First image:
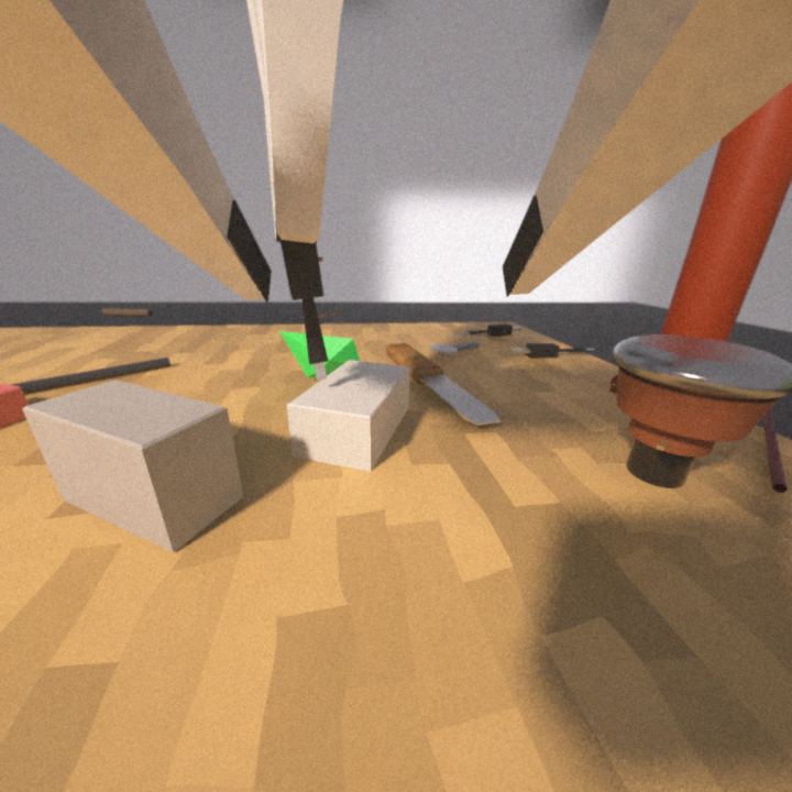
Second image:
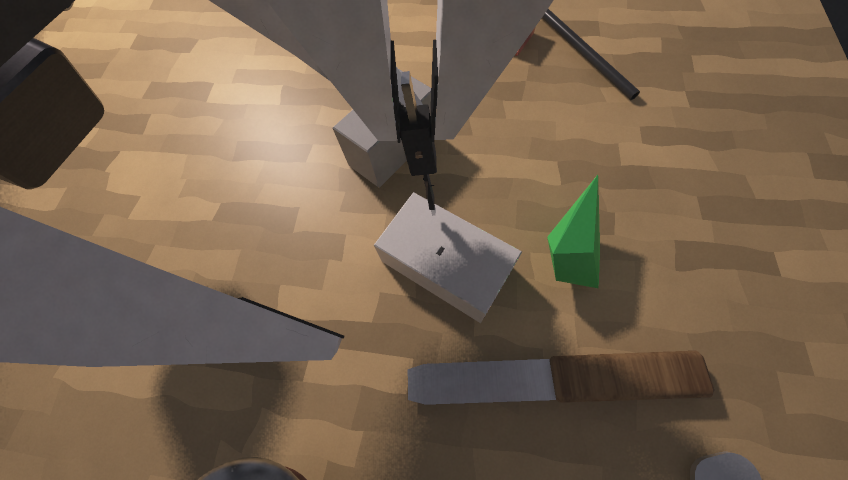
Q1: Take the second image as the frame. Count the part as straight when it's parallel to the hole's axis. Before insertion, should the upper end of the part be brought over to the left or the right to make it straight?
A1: right

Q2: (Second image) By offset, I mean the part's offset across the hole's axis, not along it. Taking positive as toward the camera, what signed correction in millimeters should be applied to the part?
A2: +18 mm

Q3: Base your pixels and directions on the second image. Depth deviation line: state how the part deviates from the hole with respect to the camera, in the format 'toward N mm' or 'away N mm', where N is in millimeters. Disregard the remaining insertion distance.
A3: away 18 mm

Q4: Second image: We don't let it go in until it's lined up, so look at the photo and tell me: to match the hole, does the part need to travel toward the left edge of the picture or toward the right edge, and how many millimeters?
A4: Toward the right edge, 2 mm

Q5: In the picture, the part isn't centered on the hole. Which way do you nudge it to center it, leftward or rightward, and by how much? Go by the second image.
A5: Rightward, 2 mm

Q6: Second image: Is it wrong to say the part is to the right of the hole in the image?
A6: Yes

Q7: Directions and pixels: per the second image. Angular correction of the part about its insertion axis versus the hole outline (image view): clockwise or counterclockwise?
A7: clockwise

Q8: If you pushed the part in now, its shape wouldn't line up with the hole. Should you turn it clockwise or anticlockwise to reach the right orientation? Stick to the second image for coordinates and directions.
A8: Turn it clockwise.

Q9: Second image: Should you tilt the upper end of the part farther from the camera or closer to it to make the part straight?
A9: closer

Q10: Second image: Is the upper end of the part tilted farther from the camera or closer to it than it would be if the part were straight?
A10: farther

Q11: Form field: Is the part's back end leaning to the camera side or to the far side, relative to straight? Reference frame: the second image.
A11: The back end leans 6° to the far side.
